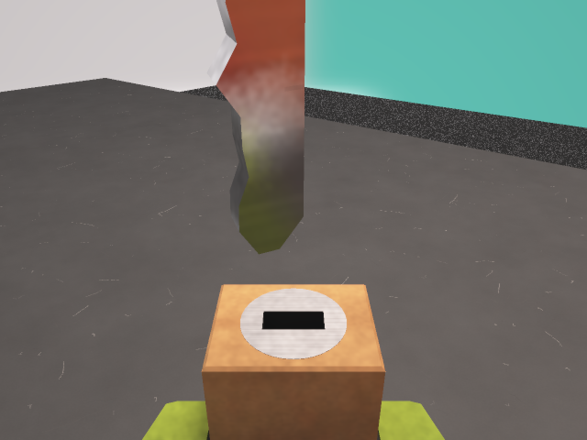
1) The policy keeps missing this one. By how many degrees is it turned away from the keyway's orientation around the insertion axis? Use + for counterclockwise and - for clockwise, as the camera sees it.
22°

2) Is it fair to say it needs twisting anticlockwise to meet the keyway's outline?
No

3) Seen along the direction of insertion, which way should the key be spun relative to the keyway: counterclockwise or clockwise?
It should be spun clockwise.

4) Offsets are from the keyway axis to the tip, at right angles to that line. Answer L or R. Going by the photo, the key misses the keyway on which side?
L

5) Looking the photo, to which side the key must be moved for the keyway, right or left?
Right

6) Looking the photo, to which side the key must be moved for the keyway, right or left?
Right

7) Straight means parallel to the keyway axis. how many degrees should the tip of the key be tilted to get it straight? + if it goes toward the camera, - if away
+8°

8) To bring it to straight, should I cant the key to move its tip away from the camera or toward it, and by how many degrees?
Tip toward the camera, 8°

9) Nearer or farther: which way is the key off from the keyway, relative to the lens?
Nearer

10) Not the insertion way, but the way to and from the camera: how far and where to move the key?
6.0 mm farther from the camera

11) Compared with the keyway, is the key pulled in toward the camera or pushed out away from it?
Pulled in
